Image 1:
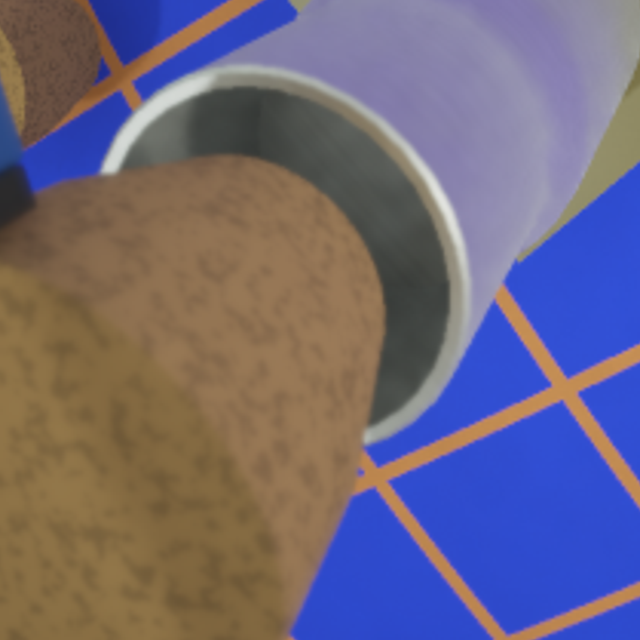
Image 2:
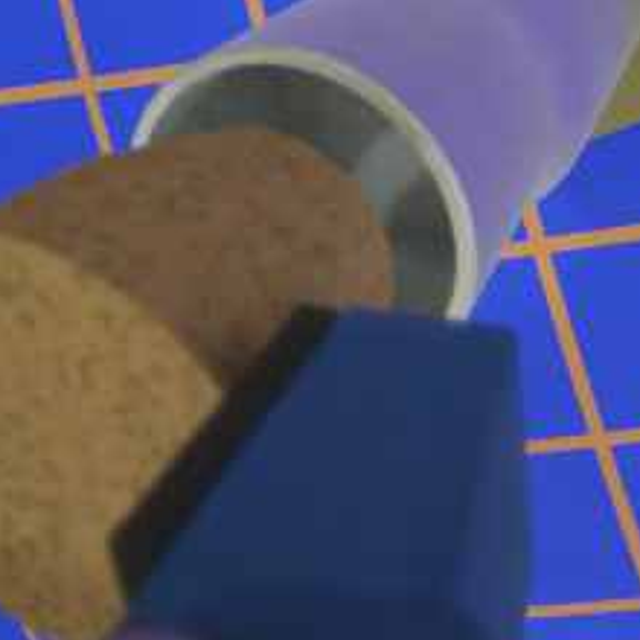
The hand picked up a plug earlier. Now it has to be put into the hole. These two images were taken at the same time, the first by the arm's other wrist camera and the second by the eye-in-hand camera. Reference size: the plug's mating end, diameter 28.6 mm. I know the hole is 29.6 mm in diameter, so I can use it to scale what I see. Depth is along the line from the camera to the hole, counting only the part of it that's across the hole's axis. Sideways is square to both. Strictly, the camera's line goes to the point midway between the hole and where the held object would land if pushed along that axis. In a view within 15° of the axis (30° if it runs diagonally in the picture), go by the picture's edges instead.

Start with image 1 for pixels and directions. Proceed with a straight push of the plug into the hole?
Yes. It's lined up and straight, so push it straight in.
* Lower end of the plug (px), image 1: (248,294)
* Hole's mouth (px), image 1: (269,271)
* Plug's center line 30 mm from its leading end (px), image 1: (57,487)
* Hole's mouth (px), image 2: (289,233)
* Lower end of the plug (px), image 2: (267,253)
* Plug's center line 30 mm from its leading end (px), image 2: (86,441)
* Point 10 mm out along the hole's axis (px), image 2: (242,281)
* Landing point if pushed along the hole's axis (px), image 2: (288,232)
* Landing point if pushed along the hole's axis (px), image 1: (269,273)
